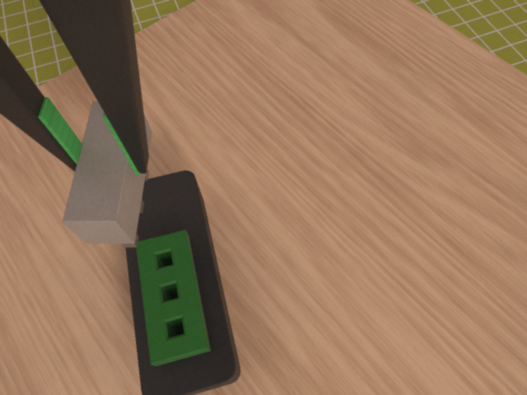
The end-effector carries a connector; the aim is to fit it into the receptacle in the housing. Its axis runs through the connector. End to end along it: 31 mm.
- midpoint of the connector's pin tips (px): [137, 207]
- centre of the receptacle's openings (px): [169, 291]
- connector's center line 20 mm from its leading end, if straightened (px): [115, 177]
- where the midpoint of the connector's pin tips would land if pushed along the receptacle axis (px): [151, 226]
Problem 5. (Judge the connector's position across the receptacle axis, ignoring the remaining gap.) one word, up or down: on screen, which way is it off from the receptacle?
up
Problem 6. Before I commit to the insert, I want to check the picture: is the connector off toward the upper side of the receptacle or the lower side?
It's off toward the upper side in the picture.
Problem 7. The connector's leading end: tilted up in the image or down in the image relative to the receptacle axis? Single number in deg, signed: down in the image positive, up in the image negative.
0
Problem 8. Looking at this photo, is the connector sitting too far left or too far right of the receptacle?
It's sitting too far left.
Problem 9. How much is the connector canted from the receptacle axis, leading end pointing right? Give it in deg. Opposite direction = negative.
-1
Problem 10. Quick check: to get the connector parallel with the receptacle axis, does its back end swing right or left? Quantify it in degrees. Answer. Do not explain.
1° left
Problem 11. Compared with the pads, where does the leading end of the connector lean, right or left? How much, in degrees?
0°
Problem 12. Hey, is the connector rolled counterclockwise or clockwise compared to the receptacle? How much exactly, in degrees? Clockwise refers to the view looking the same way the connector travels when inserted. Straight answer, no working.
15° clockwise
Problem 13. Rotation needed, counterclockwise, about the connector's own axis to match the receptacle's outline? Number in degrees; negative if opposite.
15
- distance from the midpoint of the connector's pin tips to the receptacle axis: 26 mm
